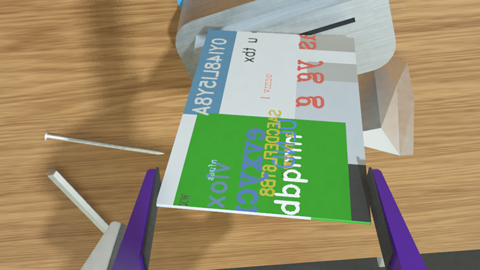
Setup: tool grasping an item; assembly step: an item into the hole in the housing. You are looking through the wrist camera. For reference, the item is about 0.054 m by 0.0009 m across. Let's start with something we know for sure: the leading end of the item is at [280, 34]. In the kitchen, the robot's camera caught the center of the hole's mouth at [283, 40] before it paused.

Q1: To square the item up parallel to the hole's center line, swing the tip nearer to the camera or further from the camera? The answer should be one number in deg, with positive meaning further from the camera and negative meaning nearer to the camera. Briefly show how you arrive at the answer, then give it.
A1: Tip at [280, 34]
50 mm back along its center line: [271, 121]
If it were straight, that would be at [289, 117]
The difference has a component of 2.3 px further from the camera
At about 2.61 px/mm, that's 2.3 / 2.61 = 0.9 mm
Its tail end leans asin(0.9 / 50) = 1° that way, so its tip points nearer to the camera
Answer: 1
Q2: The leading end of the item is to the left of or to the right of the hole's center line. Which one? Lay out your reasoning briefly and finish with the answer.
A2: Tip at [280, 34], hole at [283, 40]
Gap along the axis ≈ 4.2 mm
Pushed straight in, it lands at [279, 28]
Its miss has a component of 2.9 px to the left
Scale that way ≈ 2.64 px/mm
Offset = 2.9 / 2.64 = 1.1 mm
Answer: Left
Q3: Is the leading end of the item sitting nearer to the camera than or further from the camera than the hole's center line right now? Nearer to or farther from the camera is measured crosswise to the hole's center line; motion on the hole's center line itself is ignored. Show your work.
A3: Tip at [280, 34], hole at [283, 40]
Gap along the axis ≈ 4.2 mm
Pushed straight in, it lands at [279, 28]
Its miss has a component of 12.4 px nearer to the camera
Scale that way ≈ 2.32 px/mm
Offset = 12.4 / 2.32 = 5.3 mm
Answer: Nearer
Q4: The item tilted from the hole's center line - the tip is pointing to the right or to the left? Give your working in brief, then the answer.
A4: Tip at [280, 34]
50 mm back along its center line: [271, 121]
If it were straight, that would be at [289, 117]
The difference has a component of 18.5 px to the left
At about 3.35 px/mm, that's 18.5 / 3.35 = 5.5 mm
Its tail end leans asin(5.5 / 50) = 6° that way, so its tip points to the right
Answer: Right
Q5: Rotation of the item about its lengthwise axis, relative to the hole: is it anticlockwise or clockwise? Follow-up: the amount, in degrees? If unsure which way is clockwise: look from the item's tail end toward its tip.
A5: 19° clockwise
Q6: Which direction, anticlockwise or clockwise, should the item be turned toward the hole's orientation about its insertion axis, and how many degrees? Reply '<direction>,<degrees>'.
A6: anticlockwise,19
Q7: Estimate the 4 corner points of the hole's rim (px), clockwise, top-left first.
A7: [216, 58], [353, 17], [354, 22], [218, 62]
